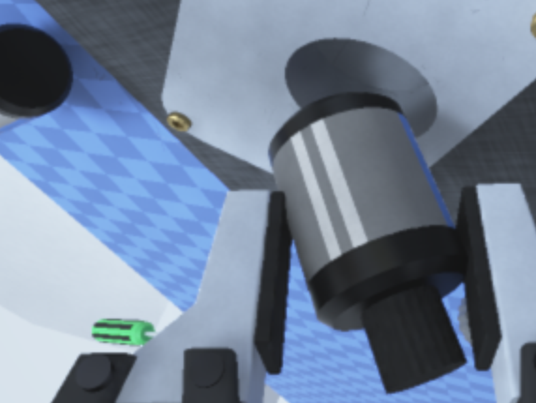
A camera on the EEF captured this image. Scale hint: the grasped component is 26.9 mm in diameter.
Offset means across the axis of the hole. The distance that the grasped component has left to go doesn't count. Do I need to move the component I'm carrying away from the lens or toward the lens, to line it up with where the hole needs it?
I need to move it toward the lens.
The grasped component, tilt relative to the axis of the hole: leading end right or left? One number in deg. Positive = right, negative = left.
-35
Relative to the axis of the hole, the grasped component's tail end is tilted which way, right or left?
right
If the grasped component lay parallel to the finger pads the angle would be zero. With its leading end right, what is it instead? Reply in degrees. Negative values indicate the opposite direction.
-18
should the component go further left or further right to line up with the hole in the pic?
further right
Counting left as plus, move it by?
-2 mm
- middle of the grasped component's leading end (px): (333, 129)
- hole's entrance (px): (359, 96)
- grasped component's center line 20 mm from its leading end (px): (368, 221)
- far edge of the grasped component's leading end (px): (324, 160)
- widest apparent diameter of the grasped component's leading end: 119 px
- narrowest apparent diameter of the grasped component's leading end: 60 px
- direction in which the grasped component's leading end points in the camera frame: [-0.32, -0.81, 0.49]
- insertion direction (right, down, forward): [0.28, -0.79, 0.55]
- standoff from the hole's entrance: 7 mm
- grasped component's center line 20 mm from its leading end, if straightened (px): (299, 219)
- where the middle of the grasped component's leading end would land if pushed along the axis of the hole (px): (344, 102)
